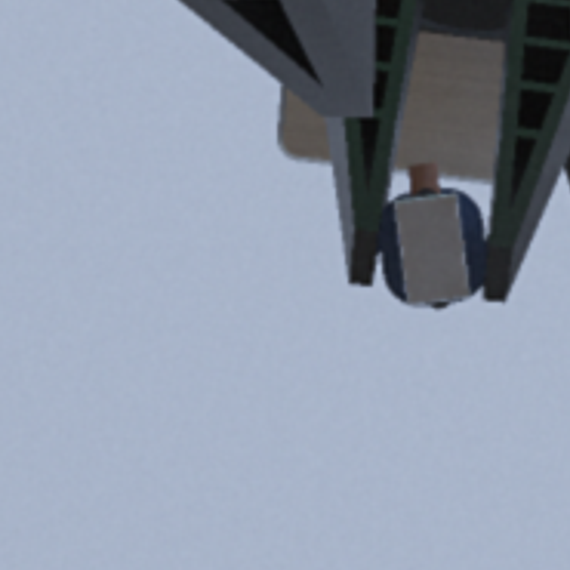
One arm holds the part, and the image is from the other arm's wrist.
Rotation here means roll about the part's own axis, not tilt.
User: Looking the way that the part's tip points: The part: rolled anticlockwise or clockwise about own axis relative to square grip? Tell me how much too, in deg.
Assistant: 15° clockwise
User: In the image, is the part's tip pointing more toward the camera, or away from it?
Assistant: Toward
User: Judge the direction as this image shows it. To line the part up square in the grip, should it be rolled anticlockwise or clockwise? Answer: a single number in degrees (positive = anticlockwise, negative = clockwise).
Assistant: -15
